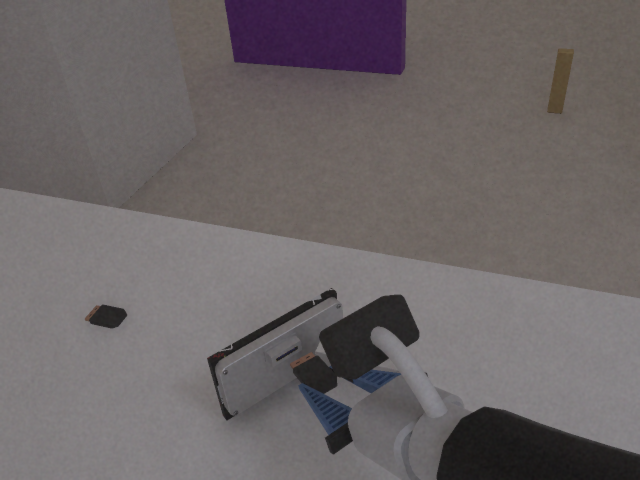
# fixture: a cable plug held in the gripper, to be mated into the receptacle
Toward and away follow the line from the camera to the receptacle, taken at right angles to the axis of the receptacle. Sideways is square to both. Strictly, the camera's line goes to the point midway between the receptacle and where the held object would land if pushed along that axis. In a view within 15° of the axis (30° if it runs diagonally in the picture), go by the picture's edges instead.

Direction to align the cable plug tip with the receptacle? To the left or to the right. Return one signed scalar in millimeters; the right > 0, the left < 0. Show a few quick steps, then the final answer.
Tip at (301, 359), receptacle at (287, 353)
Gap along the axis ≈ 14.6 mm
Pushed straight in, it lands at (292, 349)
Its miss has a component of 6.3 px to the right
Scale that way ≈ 1.07 px/mm
Offset = 6.3 / 1.07 = 5.9 mm
Answer: -5.9
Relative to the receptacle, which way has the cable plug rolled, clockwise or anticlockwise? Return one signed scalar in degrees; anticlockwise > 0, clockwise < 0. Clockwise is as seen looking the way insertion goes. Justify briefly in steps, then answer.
Across its tip, its midline runs from (289, 364) to (311, 353)
Matched to the receptacle, that would run from (289, 365) to (311, 352)
So it's rolled about 2° clockwise
Answer: -2
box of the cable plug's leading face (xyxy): [289, 351, 312, 366]
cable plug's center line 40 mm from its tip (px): (325, 386)
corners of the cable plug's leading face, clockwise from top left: (289, 363), (311, 351), (312, 354), (290, 366)
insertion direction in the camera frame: [-0.60, -0.46, 0.66]
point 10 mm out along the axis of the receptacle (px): (293, 360)
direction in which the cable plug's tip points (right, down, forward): [-0.56, -0.46, 0.69]
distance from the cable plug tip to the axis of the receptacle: 6.0 mm
